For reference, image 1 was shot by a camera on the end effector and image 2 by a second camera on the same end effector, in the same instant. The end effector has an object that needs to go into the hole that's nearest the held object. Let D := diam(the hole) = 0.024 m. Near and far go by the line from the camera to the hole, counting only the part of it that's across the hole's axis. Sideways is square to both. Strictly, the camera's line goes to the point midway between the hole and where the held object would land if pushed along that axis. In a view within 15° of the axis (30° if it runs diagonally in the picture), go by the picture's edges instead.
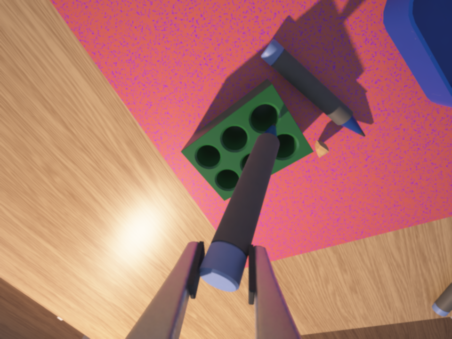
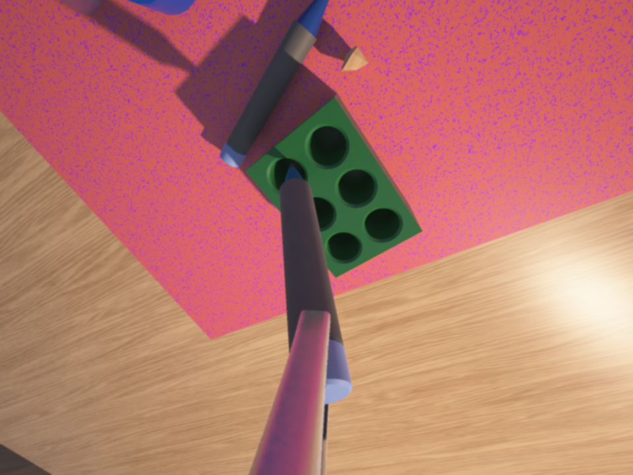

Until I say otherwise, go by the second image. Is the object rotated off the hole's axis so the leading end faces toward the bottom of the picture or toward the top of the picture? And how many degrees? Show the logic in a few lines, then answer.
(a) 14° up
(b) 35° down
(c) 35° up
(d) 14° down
Leading end at [291, 164]
50 mm back along its center line: [298, 213]
If it were straight, that would be at [274, 191]
The difference has a component of 23.2 px toward the bottom of the picture
At about 1.91 px/mm, that's 23.2 / 1.91 = 12.1 mm
Its rear end leans asin(12.1 / 50) = 14° that way, so its leading end points toward the top of the picture
Final answer: a
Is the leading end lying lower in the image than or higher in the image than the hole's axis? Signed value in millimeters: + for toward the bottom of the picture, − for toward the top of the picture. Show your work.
Leading end at [291, 164], hole at [287, 177]
Gap along the axis ≈ 2.3 mm
Pushed straight in, it lands at [292, 164]
Its miss has a component of 13.3 px toward the top of the picture
Scale that way ≈ 1.54 px/mm
Offset = 13.3 / 1.54 = 8.6 mm
Final answer: -8.6
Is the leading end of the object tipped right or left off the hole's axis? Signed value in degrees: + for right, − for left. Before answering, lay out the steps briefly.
Leading end at [291, 164]
50 mm back along its center line: [298, 213]
If it were straight, that would be at [274, 191]
The difference has a component of 22.2 px right
At about 2.0 px/mm, that's 22.2 / 2.0 = 11.1 mm
Its rear end leans asin(11.1 / 50) = 13° that way, so its leading end points left
Final answer: -13
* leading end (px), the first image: [274, 123]
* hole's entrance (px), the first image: [264, 118]
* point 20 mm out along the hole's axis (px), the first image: [266, 125]
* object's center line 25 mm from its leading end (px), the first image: [269, 139]
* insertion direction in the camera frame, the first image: [0.12, -0.48, 0.87]
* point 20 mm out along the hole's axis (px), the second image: [280, 187]
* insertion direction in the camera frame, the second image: [0.12, -0.48, 0.87]
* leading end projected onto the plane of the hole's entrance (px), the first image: [274, 123]
